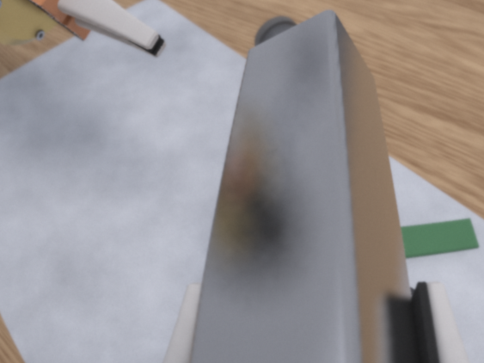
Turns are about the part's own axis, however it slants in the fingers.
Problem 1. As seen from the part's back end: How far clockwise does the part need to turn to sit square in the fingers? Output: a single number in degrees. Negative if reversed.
29.3
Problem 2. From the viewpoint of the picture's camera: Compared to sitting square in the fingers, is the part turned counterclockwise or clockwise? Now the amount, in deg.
Counterclockwise, 29.3°
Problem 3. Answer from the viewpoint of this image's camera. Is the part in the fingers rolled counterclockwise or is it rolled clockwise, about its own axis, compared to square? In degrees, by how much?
Counterclockwise, 29.3°
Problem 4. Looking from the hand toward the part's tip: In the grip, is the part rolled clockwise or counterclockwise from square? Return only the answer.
Counterclockwise
